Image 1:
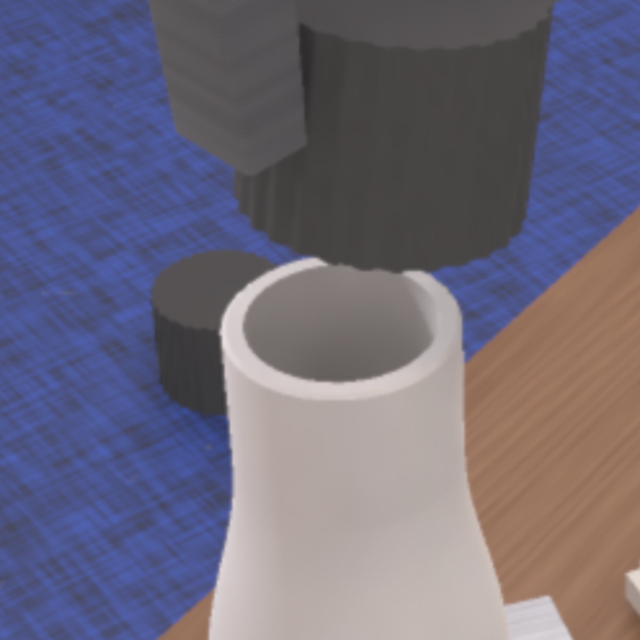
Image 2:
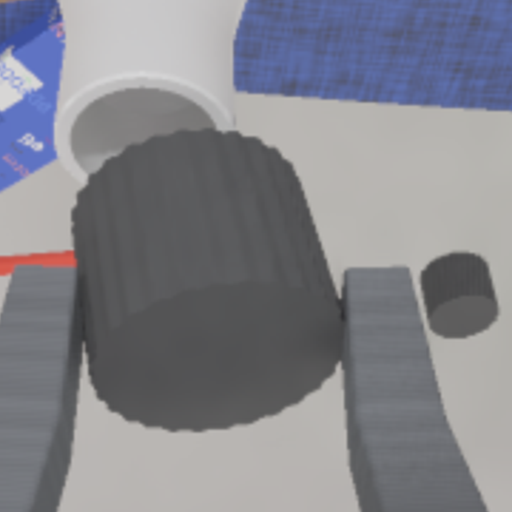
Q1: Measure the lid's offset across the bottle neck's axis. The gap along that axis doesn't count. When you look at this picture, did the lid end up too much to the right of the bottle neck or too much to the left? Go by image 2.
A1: right
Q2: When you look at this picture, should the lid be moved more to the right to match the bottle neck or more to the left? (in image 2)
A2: left
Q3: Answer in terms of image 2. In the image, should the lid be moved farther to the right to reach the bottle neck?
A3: No
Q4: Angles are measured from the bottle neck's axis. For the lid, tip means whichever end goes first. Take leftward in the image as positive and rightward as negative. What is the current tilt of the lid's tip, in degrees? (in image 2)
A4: 9°
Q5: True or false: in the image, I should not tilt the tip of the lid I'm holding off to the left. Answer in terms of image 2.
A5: True
